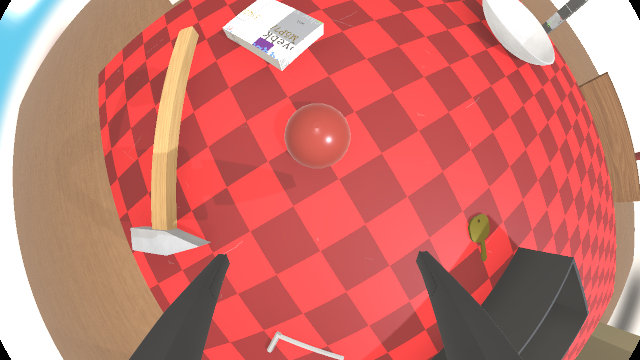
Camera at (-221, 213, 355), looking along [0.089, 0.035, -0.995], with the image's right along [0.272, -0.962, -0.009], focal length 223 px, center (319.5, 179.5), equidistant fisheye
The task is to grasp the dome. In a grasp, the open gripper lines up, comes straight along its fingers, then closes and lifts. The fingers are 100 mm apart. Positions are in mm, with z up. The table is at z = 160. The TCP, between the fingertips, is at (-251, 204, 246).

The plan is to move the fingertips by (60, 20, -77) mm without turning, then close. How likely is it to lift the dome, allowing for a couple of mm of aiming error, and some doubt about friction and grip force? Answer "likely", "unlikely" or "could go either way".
unlikely

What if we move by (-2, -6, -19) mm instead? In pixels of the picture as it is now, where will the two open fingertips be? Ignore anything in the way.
(248, 256) and (412, 253)

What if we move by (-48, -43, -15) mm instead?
(288, 339) and (437, 325)

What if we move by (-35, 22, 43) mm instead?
(141, 326) and (376, 357)
